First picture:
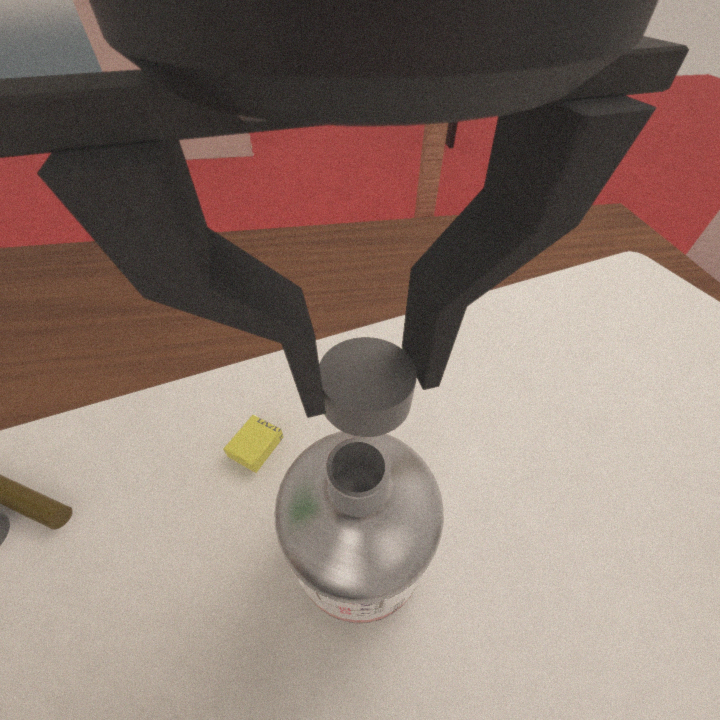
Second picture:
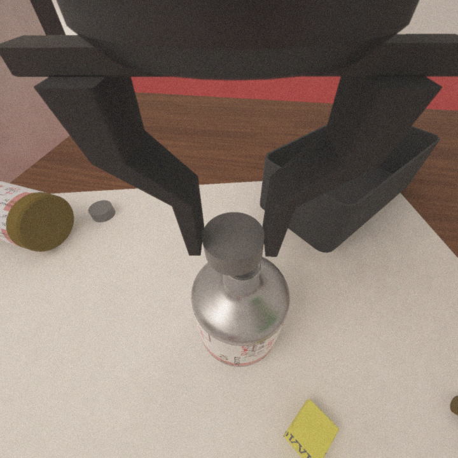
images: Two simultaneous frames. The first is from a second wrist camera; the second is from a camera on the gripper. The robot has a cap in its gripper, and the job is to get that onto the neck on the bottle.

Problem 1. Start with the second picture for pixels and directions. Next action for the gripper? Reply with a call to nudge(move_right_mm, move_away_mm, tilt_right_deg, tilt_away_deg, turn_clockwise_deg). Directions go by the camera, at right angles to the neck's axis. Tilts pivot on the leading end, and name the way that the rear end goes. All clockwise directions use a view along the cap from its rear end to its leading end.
nudge(4.6, 8.9, 2, 2, 0)
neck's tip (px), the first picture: (358, 466)
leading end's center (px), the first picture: (365, 398)
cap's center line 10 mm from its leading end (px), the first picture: (367, 376)
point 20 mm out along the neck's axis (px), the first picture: (357, 435)
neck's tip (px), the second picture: (242, 264)
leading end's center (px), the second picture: (233, 250)
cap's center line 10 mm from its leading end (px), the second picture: (233, 237)
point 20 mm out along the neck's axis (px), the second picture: (243, 242)
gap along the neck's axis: 25.1 mm
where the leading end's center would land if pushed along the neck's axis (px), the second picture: (233, 277)
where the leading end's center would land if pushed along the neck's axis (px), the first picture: (365, 439)
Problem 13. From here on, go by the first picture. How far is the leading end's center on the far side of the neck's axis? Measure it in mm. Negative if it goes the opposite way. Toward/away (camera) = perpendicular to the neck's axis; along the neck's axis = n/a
9.7
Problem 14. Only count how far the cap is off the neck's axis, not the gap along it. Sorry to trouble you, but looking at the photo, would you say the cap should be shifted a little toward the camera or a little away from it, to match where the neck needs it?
toward
